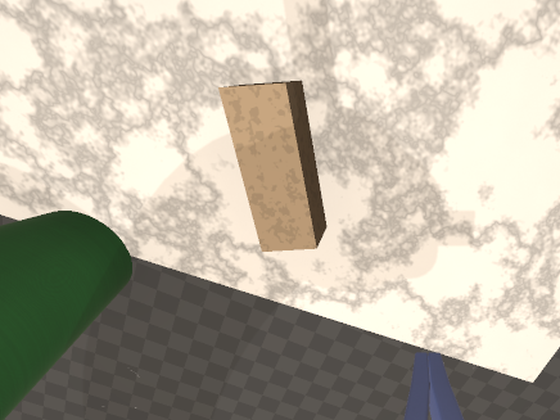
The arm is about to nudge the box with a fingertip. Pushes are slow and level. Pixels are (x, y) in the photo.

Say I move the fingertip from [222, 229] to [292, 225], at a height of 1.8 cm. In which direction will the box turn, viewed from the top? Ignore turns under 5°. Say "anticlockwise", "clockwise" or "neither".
anticlockwise

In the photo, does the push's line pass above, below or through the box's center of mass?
Below it

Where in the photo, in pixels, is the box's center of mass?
[281, 168]
